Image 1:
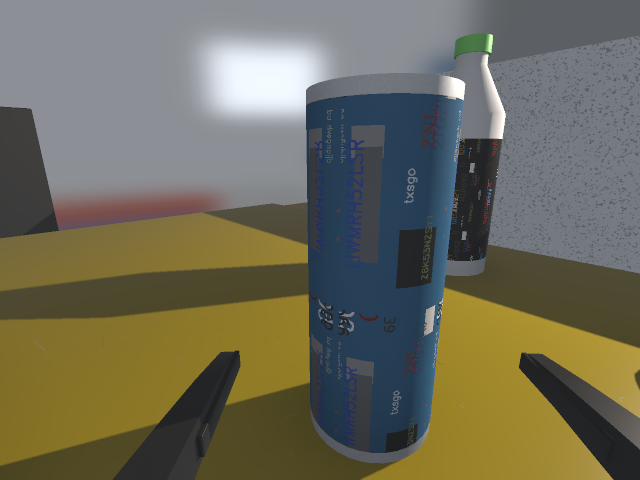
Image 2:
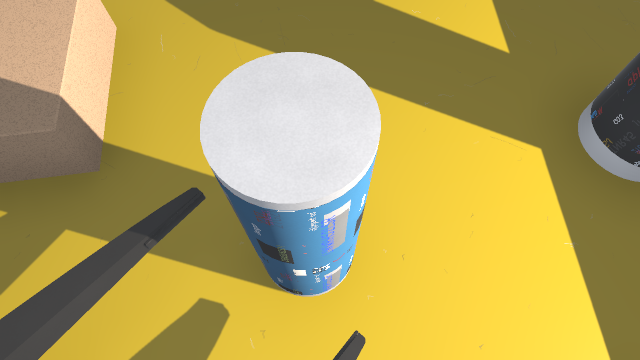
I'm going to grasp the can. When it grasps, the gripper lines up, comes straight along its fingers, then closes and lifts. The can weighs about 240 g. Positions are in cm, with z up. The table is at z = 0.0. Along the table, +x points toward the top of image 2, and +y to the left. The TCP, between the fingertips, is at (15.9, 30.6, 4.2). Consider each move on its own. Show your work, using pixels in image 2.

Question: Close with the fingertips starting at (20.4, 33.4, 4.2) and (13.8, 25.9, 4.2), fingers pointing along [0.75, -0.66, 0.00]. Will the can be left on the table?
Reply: Open fingertips: (225, 175) and (376, 304)
Their height above the table: 4.2 cm
Way in: clear.
The fingers overlap it by 2.0 cm from their tips.
Width at the pads: 5.0 cm
Once gripped, the pads press on it about 20° from head-on.
Weight: about 240 g
Center of mass: (302, 207)
The pads can hold that.
Answer: No

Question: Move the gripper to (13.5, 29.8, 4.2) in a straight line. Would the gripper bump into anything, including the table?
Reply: Path of the gripper's tip: (274, 257) to (290, 311)
Height above the table: 4.2 cm to 4.2 cm
Nothing is in the way.
Answer: No

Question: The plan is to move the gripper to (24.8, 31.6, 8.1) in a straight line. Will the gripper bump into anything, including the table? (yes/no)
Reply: Path of the gripper's tip: (274, 257) to (254, 58)
Height above the table: 4.2 cm to 8.1 cm
After 3.4 cm, a finger hits the can at (344, 254).
Answer: yes
